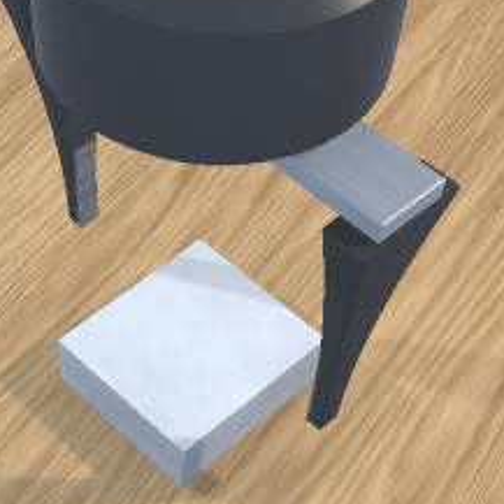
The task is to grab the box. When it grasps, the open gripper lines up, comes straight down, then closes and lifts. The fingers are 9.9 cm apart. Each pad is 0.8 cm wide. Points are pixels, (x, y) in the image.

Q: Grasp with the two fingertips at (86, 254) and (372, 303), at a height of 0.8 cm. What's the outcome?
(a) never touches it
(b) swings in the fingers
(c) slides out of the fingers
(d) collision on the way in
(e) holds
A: c
